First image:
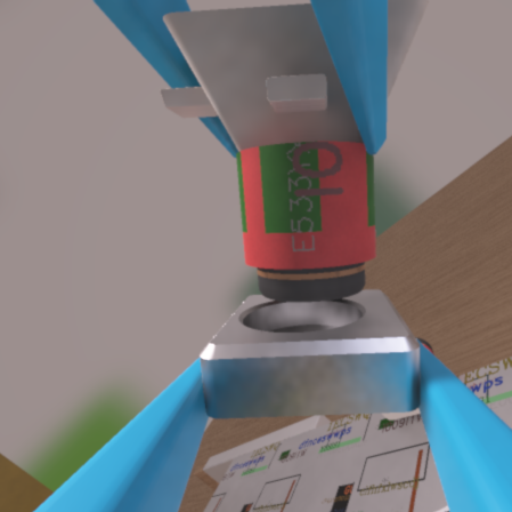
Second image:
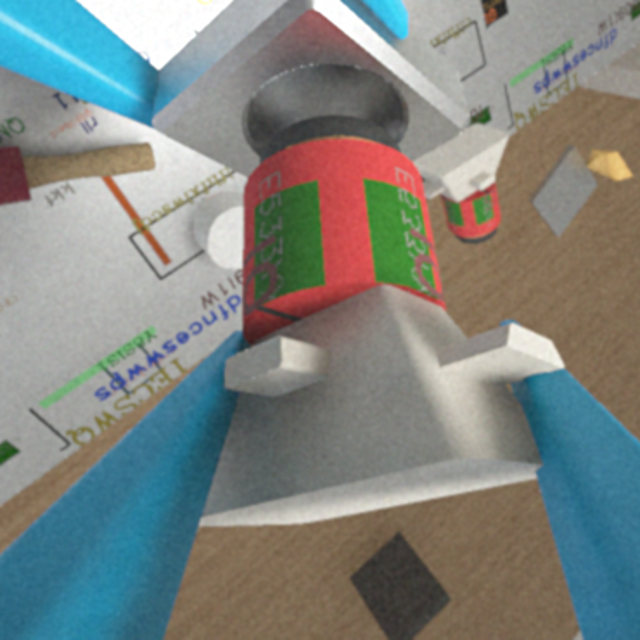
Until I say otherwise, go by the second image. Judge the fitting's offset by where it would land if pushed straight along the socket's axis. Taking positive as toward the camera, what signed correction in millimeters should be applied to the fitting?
+5 mm
